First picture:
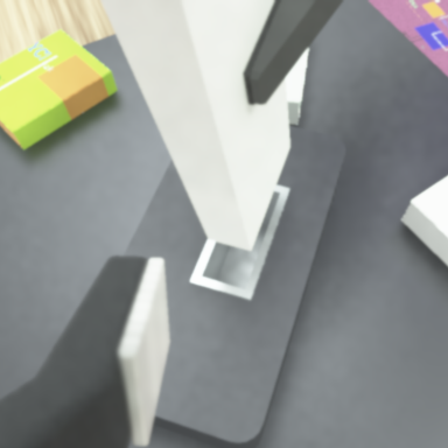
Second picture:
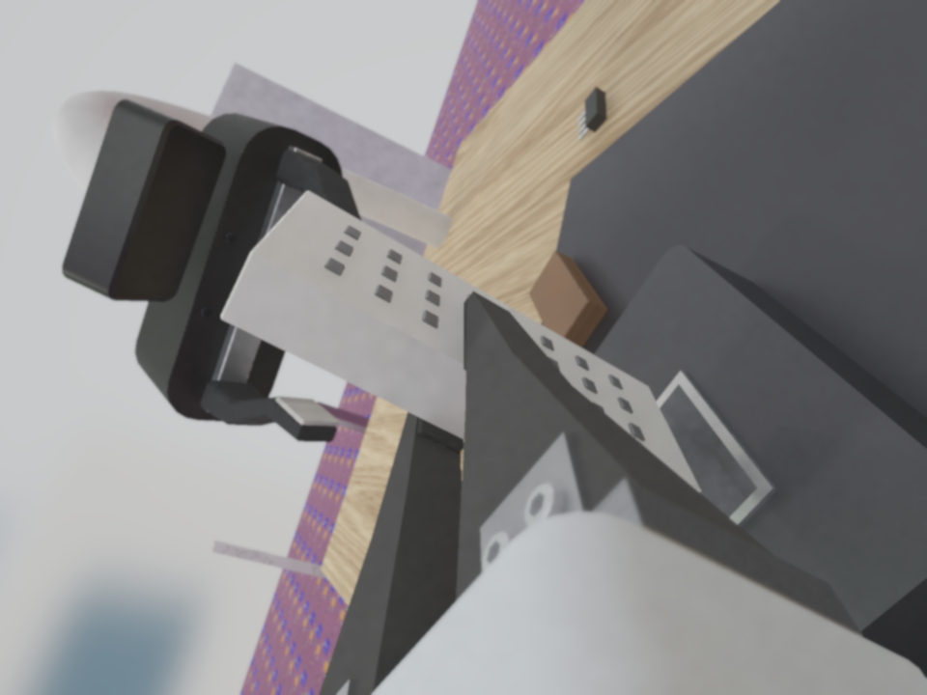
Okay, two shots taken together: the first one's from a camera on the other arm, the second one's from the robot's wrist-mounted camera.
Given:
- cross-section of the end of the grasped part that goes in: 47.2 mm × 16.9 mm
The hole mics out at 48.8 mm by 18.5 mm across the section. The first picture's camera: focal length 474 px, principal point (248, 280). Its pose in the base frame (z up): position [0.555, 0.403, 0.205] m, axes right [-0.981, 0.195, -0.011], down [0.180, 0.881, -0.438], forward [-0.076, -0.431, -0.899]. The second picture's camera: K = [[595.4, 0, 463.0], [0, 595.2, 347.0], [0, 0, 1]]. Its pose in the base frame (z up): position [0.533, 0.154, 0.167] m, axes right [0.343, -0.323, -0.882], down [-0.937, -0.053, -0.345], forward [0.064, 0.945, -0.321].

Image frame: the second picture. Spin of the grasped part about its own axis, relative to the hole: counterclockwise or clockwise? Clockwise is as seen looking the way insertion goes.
Clockwise
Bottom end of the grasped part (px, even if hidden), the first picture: (250, 192)
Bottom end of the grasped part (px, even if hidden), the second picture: (652, 453)
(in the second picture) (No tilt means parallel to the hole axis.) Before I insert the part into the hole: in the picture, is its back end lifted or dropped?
Lifted
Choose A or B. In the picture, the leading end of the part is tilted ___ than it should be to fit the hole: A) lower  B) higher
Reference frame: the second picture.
A
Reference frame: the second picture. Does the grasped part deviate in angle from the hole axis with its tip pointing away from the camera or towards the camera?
Towards
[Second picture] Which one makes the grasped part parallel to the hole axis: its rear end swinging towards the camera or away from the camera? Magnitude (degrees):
Towards, 4°
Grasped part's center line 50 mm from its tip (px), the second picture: (505, 373)
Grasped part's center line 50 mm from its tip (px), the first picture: (230, 100)
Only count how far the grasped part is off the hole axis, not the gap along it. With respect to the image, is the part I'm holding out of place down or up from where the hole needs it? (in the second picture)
down
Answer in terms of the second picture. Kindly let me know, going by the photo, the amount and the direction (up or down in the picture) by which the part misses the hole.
Down, 4.6 mm
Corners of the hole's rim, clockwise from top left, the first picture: (240, 182), (280, 192), (245, 289), (200, 276)
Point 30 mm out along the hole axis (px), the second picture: (614, 421)
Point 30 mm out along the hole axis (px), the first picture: (240, 188)
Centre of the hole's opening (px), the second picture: (694, 452)
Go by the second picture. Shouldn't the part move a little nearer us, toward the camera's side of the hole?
No
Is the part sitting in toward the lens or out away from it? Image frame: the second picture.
in
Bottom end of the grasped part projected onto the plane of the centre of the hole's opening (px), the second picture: (702, 471)
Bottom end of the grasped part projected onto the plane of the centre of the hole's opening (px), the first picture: (251, 219)
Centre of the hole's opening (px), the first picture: (242, 232)
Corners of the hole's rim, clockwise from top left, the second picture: (678, 383), (757, 488), (712, 534), (646, 424)
